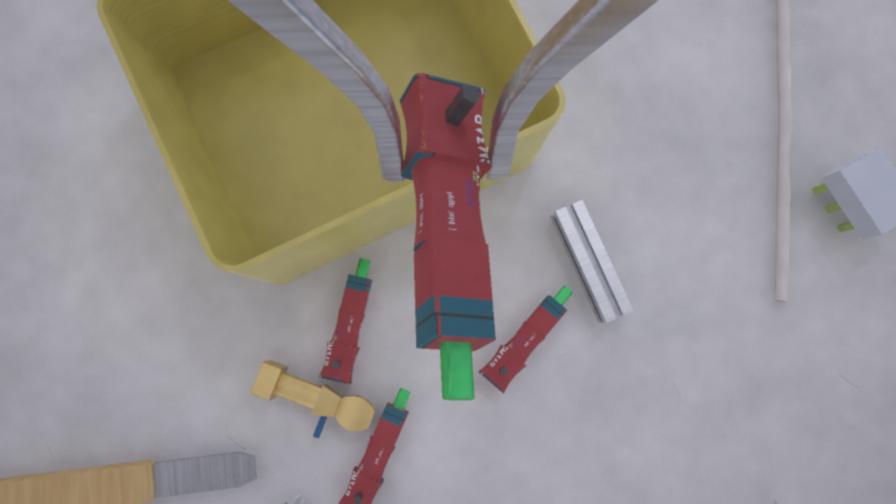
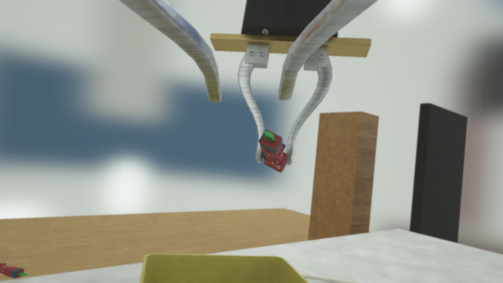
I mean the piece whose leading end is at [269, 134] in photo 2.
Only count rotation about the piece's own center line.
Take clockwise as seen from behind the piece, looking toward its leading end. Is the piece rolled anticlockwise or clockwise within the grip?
Anticlockwise

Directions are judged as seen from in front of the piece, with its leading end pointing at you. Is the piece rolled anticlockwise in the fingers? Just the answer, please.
No

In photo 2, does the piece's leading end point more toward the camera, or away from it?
Toward
